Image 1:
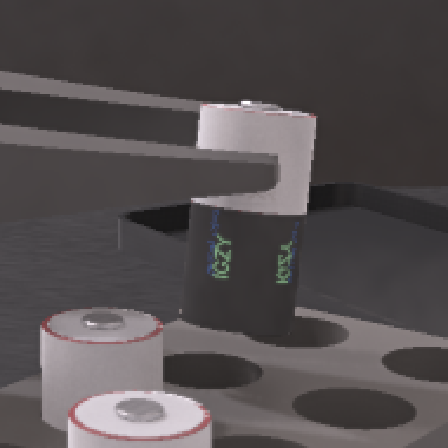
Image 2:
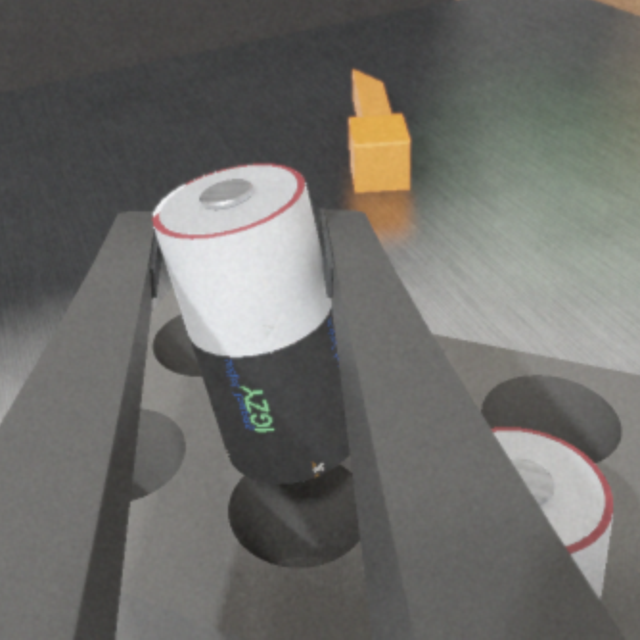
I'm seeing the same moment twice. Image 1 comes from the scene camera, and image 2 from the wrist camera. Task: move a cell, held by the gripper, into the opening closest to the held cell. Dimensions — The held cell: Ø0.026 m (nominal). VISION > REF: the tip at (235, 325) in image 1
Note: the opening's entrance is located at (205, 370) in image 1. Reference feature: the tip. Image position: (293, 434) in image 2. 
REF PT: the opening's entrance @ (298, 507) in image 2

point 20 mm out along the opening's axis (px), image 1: (206, 287)
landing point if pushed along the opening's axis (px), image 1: (234, 373)
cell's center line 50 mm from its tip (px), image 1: (258, 109)
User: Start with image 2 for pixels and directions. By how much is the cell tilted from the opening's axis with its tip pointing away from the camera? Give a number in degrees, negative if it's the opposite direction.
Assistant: -4
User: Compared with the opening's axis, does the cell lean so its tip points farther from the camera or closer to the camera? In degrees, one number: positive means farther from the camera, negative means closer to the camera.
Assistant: -4
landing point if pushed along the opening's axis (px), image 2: (297, 479)
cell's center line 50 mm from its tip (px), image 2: (227, 197)
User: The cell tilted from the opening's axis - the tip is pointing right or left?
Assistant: right
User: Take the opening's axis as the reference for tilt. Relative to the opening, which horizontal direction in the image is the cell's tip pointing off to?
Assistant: Right
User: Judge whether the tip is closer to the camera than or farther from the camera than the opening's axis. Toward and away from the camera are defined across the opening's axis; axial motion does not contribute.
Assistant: farther
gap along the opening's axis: 11.5 mm
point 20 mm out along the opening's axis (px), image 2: (291, 426)
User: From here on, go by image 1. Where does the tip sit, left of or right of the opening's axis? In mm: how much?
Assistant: right, 6.7 mm
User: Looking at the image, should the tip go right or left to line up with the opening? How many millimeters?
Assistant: left, 6.7 mm
